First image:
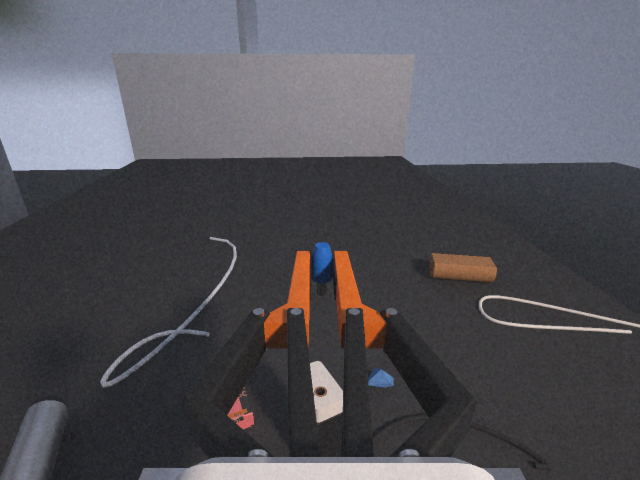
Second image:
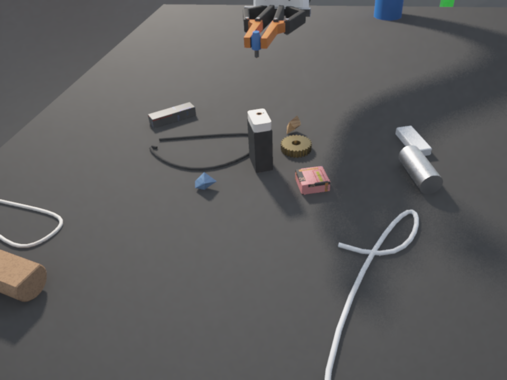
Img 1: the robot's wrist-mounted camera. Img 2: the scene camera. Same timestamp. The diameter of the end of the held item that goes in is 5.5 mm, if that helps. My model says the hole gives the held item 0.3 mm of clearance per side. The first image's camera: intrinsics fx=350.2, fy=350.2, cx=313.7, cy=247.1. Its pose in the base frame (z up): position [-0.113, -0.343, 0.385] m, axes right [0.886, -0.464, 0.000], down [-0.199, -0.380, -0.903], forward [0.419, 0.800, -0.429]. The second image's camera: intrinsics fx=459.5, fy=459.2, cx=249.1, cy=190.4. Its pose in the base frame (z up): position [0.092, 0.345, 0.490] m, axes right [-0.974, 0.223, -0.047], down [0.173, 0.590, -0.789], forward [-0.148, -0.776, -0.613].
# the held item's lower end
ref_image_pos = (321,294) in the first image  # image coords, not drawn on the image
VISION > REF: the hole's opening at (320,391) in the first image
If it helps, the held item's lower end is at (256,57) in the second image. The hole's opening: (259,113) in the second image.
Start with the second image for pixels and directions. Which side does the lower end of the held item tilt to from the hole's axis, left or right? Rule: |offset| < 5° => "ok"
ok

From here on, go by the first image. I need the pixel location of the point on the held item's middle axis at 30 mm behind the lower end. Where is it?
(322,247)

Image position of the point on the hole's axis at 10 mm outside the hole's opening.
(320,380)

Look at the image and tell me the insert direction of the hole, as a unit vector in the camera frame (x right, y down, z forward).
[0.00, 0.90, 0.43]

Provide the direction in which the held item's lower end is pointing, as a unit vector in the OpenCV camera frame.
[0.00, 0.90, 0.43]

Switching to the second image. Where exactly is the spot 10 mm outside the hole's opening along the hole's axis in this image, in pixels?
(258,106)

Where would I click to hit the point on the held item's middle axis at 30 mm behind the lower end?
(255,33)

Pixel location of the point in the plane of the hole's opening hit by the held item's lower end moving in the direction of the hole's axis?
(259,113)

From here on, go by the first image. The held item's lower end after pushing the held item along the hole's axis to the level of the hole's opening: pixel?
(320,391)

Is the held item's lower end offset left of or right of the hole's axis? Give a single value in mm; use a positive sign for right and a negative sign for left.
0
